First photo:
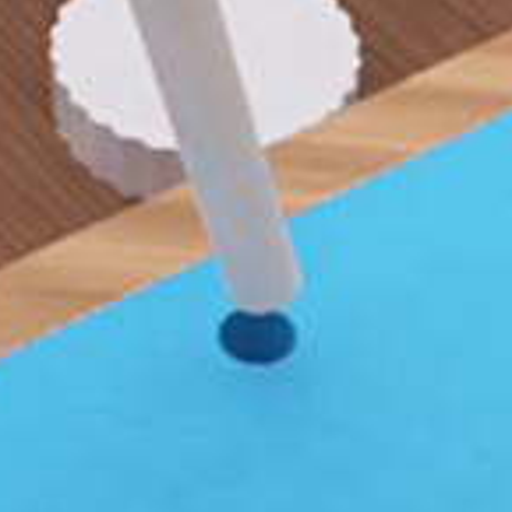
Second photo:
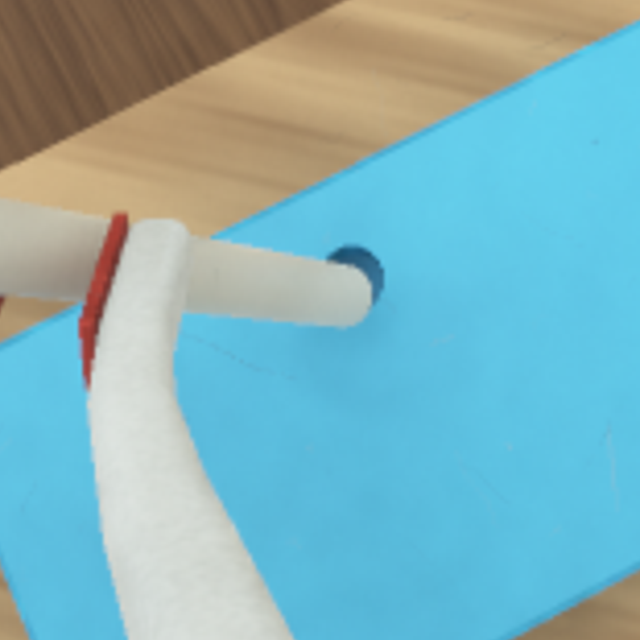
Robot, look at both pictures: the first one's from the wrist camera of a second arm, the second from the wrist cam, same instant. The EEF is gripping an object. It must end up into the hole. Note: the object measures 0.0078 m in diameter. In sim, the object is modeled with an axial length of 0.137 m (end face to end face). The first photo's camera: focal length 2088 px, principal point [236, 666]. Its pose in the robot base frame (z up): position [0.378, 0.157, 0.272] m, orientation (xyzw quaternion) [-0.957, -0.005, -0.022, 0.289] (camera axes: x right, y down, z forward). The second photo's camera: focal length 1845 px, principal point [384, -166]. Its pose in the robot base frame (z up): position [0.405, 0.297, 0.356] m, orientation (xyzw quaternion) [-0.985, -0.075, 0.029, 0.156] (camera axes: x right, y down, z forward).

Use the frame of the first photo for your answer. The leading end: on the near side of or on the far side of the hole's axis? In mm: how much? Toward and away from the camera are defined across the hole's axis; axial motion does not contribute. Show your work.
Leading end at [263, 283], hole at [257, 335]
Gap along the axis ≈ 11.3 mm
Pushed straight in, it lands at [257, 356]
Its miss has a component of 21.0 px to the near side
Scale that way ≈ 6.76 px/mm
Offset = 21.0 / 6.76 = 3.1 mm
Answer: 3.1 mm to the near side
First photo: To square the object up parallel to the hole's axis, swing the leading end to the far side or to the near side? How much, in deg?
5 degrees to the near side
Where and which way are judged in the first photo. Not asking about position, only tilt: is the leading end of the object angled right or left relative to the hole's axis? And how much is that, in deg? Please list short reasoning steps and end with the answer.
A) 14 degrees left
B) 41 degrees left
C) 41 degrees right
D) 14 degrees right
Leading end at [263, 283]
30 mm back along its center line: [198, 77]
If it were straight, that would be at [281, 57]
The difference has a component of 81.2 px left
At about 10.78 px/mm, that's 81.2 / 10.78 = 7.5 mm
Its tail end leans asin(7.5 / 30) = 14° that way, so its leading end points right
Answer: D
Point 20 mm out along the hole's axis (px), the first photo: [267, 202]
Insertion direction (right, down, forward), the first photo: [-0.04, 0.55, 0.83]
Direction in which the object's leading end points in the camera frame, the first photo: [0.21, 0.48, 0.85]
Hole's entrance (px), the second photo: [351, 279]
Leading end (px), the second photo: [343, 296]
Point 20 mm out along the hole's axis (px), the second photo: [343, 265]
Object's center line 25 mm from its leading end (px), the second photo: [275, 286]
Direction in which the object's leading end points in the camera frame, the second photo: [0.30, 0.28, 0.91]
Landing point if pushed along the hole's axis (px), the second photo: [348, 302]
